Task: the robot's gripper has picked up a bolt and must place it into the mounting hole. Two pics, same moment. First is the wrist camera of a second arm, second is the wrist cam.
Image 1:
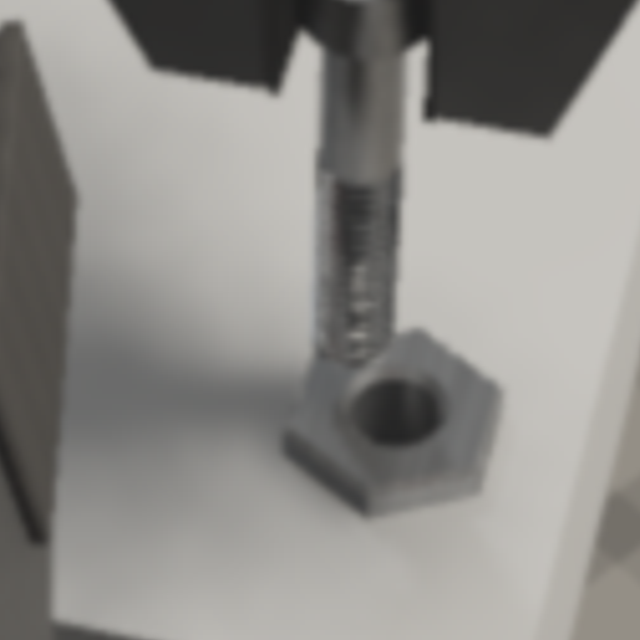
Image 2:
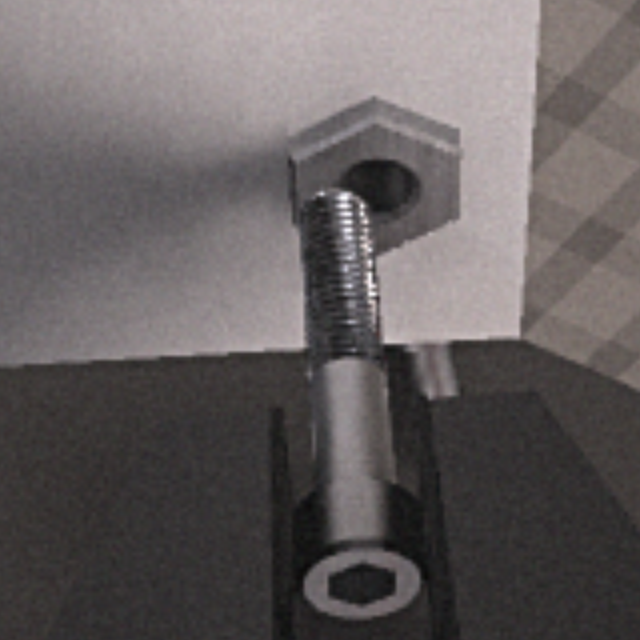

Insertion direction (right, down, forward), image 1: [-0.06, 0.73, 0.68]
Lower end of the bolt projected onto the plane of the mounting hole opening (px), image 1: (349, 379)
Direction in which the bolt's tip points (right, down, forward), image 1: [-0.06, 0.73, 0.68]
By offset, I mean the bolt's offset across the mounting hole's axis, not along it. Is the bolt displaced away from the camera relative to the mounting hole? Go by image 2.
No
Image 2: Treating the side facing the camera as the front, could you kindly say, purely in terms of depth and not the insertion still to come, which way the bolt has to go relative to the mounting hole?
Toward the back
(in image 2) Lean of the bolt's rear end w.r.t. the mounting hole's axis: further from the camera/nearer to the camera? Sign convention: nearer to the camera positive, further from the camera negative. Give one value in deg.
0
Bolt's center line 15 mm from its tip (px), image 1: (360, 154)
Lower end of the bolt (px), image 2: (334, 215)
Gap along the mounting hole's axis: 3.4 mm
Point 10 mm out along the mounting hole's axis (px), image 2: (386, 296)
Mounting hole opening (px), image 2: (376, 192)
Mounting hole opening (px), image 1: (395, 406)
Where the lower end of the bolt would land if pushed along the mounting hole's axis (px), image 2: (331, 180)
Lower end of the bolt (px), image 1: (351, 339)
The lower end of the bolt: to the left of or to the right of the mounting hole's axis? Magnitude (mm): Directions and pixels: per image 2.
3.0 mm left
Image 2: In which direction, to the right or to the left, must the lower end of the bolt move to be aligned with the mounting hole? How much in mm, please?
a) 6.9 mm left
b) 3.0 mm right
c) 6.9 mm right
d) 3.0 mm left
b
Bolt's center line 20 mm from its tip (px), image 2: (352, 444)
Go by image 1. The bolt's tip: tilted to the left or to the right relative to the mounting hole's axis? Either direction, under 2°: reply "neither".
neither
